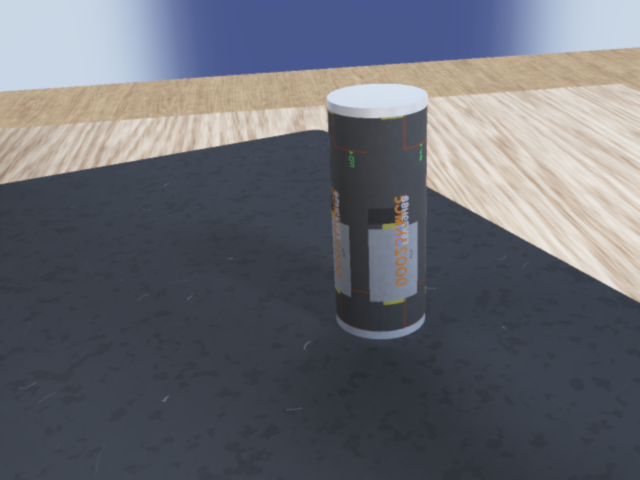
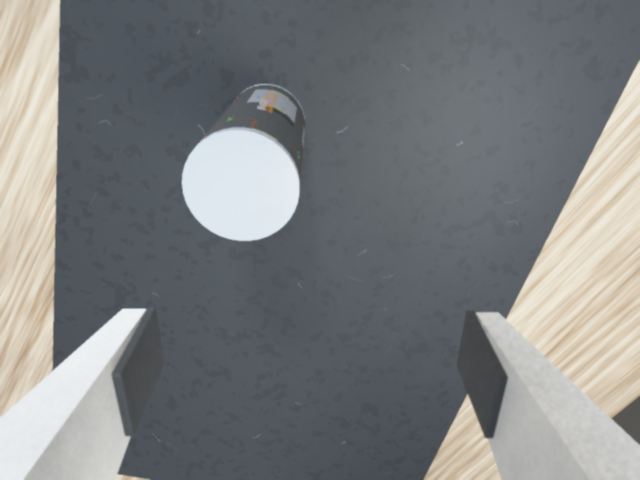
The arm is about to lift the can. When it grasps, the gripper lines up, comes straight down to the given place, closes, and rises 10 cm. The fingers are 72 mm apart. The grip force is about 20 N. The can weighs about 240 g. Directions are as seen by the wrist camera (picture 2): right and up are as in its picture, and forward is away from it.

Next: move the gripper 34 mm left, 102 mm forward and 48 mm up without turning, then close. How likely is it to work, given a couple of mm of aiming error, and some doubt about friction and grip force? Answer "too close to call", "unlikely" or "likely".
too close to call

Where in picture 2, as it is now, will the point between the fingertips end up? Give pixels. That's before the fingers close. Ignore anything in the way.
[240, 185]

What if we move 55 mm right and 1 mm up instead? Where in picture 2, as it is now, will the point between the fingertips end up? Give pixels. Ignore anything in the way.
[541, 333]

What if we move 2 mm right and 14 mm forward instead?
[320, 326]
